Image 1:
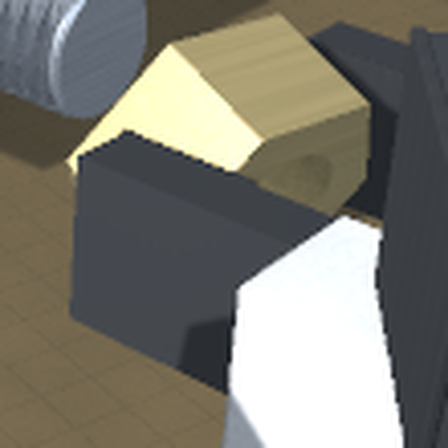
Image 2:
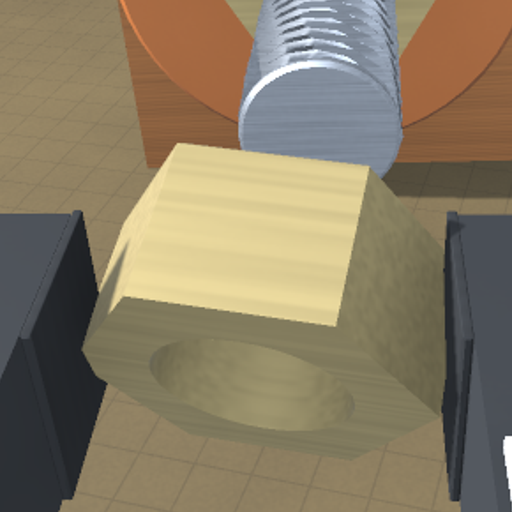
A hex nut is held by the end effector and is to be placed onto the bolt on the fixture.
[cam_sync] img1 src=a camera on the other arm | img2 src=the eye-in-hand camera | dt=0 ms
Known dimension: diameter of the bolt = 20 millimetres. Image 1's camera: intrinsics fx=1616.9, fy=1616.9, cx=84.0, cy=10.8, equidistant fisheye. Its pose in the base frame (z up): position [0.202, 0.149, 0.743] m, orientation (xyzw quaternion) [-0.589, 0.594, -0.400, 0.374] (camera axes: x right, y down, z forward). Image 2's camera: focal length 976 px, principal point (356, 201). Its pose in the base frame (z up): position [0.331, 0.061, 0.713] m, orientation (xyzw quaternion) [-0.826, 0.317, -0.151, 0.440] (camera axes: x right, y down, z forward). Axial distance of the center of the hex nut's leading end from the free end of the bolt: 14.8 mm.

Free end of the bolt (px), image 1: (104, 49)
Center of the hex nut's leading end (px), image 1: (180, 123)
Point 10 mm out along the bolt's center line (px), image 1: (166, 72)
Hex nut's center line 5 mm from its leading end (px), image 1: (205, 150)
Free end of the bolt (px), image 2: (319, 136)
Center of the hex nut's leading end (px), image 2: (288, 242)
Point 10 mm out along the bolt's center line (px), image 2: (316, 183)
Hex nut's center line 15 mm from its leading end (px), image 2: (256, 370)
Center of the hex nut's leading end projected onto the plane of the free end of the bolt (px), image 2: (296, 168)
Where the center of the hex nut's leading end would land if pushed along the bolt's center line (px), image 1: (88, 87)

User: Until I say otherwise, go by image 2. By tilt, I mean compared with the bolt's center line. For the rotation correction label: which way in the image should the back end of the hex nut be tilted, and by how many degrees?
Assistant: Right, 7.6°

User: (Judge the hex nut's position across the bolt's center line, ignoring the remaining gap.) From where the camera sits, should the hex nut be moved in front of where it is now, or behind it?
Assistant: in front

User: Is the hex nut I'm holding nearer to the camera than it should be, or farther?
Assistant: It's farther than it should be.

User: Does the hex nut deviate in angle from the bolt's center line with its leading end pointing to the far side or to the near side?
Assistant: Near side

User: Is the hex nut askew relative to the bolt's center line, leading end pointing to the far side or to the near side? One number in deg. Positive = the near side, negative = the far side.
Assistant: +22.2

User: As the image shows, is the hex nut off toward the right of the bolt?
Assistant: No
